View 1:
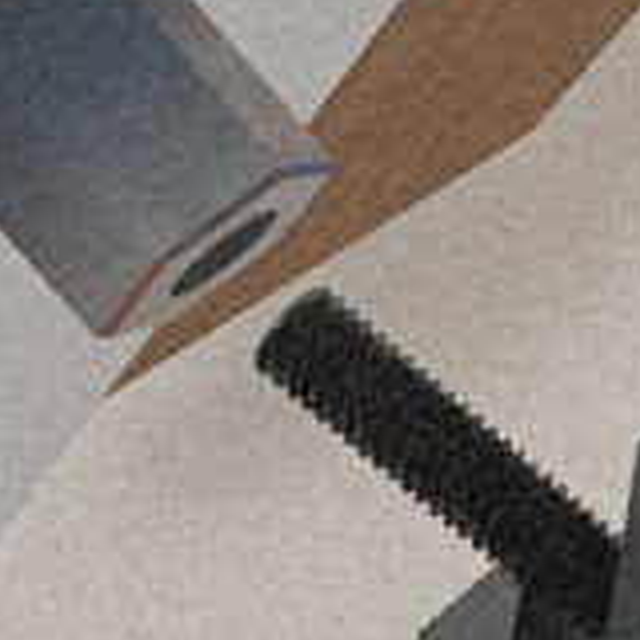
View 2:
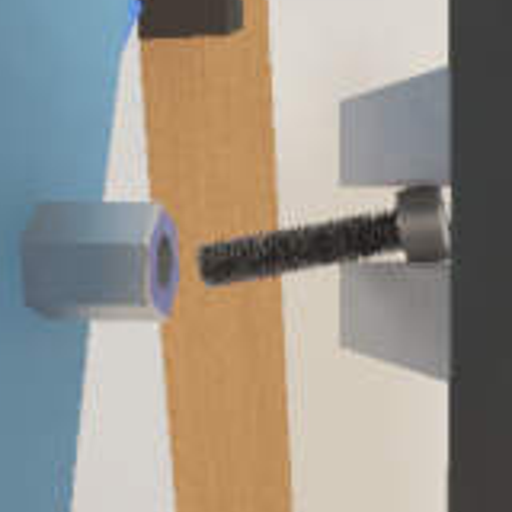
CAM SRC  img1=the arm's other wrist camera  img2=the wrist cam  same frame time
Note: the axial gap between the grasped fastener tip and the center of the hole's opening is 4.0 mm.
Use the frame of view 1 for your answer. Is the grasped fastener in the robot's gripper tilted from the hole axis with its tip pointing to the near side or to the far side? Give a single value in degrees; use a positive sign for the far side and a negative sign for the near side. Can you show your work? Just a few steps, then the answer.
If it were straight, the grasped fastener would be seen about 82° from end-on
It's seen about 75° from end-on
Its rear end leans 82 - 75 = 7° to the near side, so its tip points to the far side
So: +7
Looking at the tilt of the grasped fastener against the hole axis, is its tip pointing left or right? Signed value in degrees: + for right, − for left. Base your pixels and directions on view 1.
-9
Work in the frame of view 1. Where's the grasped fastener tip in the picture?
[289, 325]
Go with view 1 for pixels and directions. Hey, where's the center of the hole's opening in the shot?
[224, 253]
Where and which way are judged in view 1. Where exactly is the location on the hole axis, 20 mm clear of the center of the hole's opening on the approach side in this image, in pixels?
[530, 599]
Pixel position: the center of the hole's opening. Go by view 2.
[164, 262]
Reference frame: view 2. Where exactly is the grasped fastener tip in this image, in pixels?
[203, 266]
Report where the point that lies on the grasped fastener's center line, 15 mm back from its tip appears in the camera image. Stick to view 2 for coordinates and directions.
[345, 239]
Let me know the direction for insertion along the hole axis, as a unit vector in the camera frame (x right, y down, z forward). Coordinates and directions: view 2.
[-0.98, 0.00, 0.21]
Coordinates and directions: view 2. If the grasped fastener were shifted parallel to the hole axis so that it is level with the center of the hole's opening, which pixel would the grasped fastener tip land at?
[166, 266]
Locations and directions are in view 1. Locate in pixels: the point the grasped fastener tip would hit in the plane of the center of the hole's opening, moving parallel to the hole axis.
[227, 255]
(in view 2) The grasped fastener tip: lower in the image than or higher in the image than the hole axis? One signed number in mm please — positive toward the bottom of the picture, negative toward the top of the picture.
+0.4
